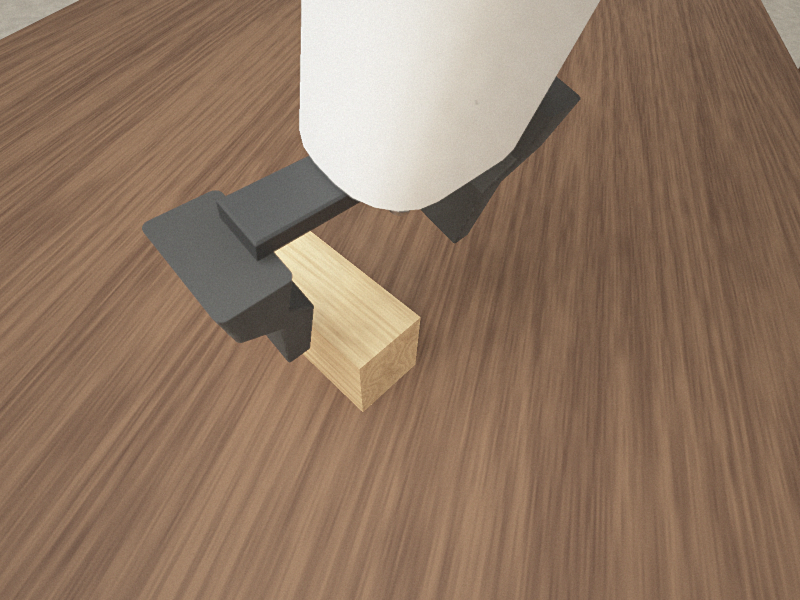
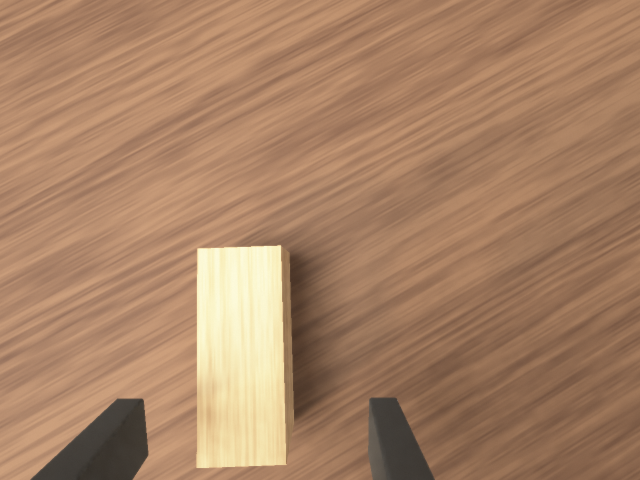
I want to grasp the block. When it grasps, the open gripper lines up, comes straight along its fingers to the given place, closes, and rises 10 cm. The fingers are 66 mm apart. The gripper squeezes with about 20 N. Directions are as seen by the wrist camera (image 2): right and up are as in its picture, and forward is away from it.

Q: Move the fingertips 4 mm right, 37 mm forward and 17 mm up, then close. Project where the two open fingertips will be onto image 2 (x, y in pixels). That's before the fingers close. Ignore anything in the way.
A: (201, 335) and (364, 334)

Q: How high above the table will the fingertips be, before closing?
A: 15 mm

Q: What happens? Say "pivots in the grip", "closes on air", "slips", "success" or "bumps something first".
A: success

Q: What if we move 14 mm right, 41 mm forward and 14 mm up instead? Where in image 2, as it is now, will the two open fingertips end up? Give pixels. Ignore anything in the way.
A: (228, 340) and (387, 339)

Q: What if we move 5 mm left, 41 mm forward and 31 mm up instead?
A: (182, 298) and (341, 298)

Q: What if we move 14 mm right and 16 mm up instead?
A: (195, 374) and (417, 374)

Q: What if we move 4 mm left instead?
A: (131, 427) and (353, 427)

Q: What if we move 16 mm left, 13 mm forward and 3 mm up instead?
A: (118, 396) and (315, 396)

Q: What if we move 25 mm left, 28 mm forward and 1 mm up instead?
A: (117, 385) and (292, 384)
